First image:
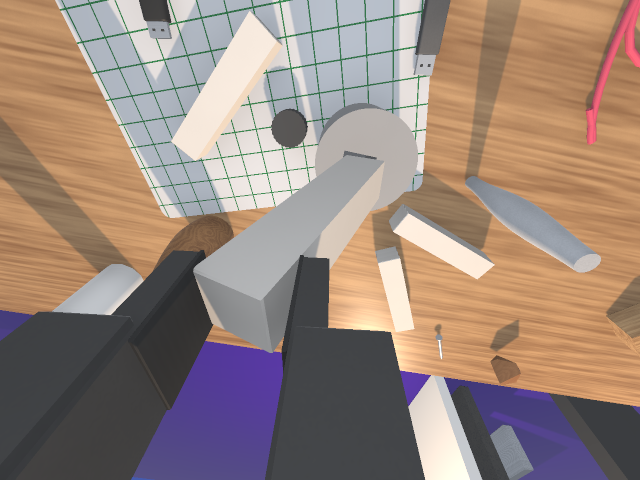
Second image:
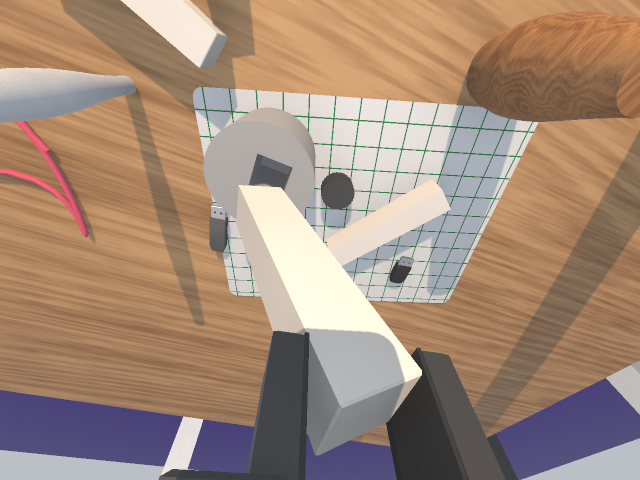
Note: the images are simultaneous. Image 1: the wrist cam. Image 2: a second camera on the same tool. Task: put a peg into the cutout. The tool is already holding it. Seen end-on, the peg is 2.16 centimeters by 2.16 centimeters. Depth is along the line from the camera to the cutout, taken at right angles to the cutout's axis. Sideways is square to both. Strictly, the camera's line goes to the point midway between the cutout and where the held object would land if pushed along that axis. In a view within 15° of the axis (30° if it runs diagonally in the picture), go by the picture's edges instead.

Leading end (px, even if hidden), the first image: (363, 176)
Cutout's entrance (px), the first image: (356, 170)
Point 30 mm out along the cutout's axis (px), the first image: (360, 185)
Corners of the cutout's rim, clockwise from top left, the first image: (344, 150), (376, 157), (367, 188), (336, 182)
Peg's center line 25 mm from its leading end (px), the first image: (347, 193)
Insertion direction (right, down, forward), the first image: [0.05, -0.52, 0.85]
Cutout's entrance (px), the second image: (270, 177)
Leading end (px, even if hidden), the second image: (258, 205)
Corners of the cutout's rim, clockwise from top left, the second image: (257, 153), (292, 167), (281, 198), (248, 186)
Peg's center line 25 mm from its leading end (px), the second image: (270, 228)
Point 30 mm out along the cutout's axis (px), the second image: (261, 197)
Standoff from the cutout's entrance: 29 mm
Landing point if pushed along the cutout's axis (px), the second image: (267, 183)
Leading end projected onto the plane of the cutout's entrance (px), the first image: (358, 163)
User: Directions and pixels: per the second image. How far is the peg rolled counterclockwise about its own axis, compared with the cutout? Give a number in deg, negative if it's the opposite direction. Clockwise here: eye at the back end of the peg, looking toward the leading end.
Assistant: 9
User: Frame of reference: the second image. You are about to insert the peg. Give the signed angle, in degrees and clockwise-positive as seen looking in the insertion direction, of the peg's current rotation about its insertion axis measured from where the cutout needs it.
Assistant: -9°
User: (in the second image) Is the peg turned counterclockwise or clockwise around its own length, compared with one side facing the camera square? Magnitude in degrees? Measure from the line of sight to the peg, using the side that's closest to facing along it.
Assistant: 30 degrees clockwise
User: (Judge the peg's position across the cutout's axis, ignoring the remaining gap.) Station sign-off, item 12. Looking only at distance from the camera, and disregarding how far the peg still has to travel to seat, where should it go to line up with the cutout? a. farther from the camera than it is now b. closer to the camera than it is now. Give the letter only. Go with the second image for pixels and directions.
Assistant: b
